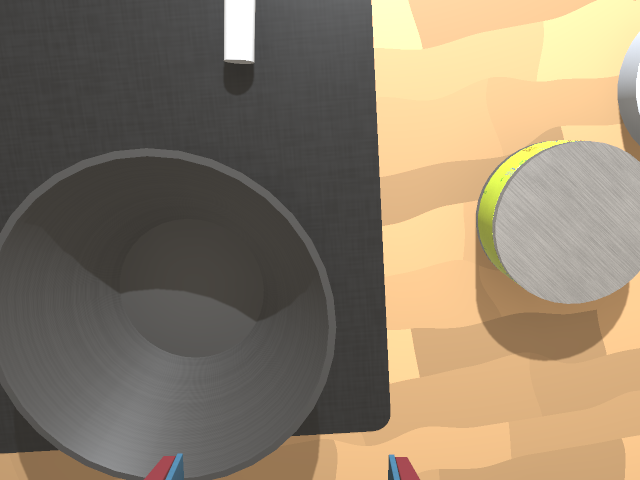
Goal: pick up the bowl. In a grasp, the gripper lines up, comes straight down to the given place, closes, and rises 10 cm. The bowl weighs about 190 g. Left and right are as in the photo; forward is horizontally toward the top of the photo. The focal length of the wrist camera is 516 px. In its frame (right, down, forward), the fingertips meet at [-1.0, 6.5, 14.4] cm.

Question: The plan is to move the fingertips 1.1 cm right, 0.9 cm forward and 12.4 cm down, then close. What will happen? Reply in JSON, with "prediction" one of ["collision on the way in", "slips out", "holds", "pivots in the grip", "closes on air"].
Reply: {"prediction": "pivots in the grip"}
